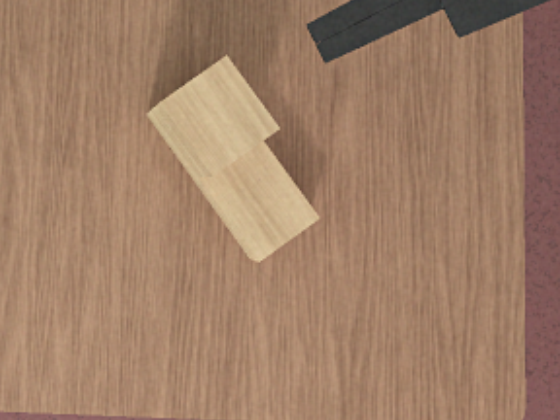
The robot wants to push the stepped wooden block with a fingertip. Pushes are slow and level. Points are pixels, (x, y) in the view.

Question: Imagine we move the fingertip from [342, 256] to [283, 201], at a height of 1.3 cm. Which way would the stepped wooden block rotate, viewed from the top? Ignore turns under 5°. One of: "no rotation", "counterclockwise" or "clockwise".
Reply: no rotation
